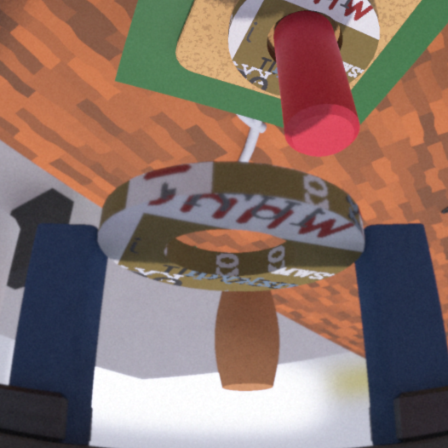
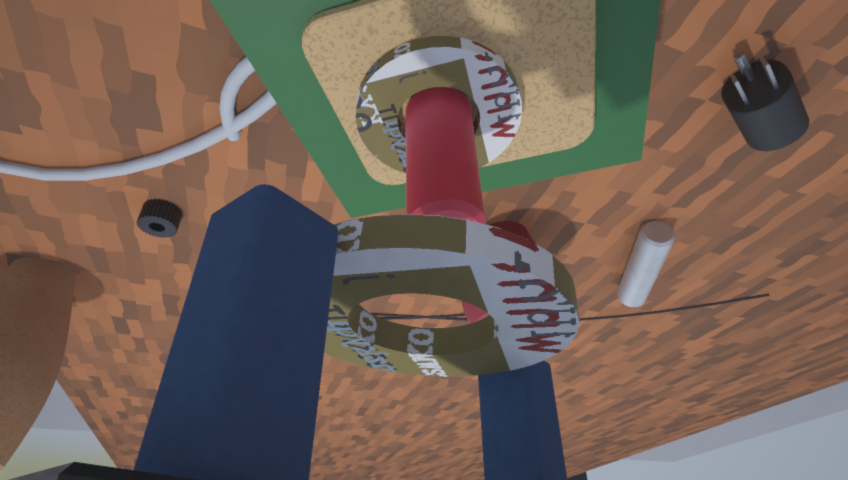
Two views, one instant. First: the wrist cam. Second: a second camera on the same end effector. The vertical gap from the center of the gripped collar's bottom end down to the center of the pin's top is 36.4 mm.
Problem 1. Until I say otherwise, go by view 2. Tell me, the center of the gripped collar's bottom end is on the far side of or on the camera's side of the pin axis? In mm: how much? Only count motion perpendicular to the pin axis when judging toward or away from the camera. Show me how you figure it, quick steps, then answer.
View 2: leading end at (425, 298), pin at (446, 230)
View 1: leading end at (231, 229), pin at (323, 136)
Let g be the gap along the axis, d the offset away from view 2's camera, and s the offset to the right in view 2
s ≈ -5.6 mm
In view 2 it looks 12.5 mm out along the axis: 0.8 g + 0.6 d + 0.02 s = 12.5
In view 1 it looks -22.1 mm across the axis (right is positive): 0.64 d + 0.77 s = -22.1
Solving: g = 36.6 mm, d = -27.8 mm
Final answer: 27.8 mm to the camera's side
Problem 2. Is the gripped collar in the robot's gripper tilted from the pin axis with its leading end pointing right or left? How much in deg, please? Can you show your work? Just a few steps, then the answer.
Leading end at (425, 298)
10 mm back along its center line: (421, 349)
If it were straight, that would be at (426, 348)
The difference has a component of 5.8 px left
At about 5.66 px/mm, that's 5.8 / 5.66 = 1.0 mm
Its tail end leans asin(1.0 / 10) = 6° that way, so its leading end points right
Final answer: 6° right
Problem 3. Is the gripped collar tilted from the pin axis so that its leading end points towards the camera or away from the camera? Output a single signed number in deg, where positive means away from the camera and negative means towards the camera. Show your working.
Leading end at (425, 298)
10 mm back along its center line: (421, 349)
If it were straight, that would be at (426, 348)
The difference has a component of 0.9 px away from the camera
At about 2.29 px/mm, that's 0.9 / 2.29 = 0.4 mm
Its tail end leans asin(0.4 / 10) = 2° that way, so its leading end points towards the camera
Final answer: -2
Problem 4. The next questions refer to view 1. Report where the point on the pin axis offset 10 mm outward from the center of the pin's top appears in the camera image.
(328, 164)
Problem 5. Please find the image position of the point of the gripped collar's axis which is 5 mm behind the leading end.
(230, 251)
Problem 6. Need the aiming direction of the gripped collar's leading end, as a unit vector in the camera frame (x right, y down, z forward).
[0.03, -0.86, 0.50]
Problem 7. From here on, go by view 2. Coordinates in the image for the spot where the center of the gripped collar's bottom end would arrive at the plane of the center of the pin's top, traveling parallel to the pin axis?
(420, 159)
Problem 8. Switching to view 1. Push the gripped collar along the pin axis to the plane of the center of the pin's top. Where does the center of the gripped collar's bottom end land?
(231, 107)
